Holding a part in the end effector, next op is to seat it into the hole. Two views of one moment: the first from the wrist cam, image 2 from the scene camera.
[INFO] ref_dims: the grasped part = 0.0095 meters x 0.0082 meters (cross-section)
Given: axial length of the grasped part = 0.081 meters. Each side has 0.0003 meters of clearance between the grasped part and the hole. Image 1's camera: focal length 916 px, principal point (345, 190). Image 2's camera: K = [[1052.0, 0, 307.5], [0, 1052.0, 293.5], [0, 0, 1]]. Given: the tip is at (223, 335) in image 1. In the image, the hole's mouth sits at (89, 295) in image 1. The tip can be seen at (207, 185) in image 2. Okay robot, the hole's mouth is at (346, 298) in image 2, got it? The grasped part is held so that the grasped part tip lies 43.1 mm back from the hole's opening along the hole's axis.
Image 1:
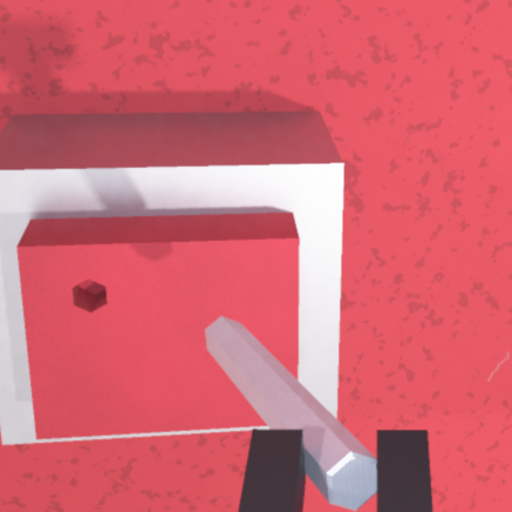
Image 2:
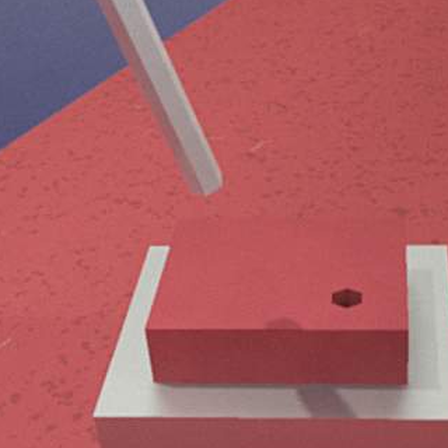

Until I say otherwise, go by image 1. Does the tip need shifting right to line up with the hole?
No
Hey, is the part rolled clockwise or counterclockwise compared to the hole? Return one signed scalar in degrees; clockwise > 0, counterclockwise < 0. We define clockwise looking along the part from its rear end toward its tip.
-3
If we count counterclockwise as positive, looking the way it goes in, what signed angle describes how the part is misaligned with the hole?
3°
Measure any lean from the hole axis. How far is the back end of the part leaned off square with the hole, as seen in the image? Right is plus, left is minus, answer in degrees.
11°
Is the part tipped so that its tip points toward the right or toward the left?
Its tip points toward the left.
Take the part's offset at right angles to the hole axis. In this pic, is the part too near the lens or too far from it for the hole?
Too near
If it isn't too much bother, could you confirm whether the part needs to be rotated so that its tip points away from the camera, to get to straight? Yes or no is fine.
No
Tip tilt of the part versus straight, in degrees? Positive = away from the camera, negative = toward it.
+14°
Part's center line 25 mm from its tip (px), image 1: (252, 368)
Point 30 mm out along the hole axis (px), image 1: (74, 351)
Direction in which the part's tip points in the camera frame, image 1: [-0.36, -0.12, 0.92]
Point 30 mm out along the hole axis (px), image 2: (344, 209)
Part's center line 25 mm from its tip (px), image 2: (172, 111)
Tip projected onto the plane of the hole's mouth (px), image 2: (222, 317)
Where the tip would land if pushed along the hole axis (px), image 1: (220, 259)
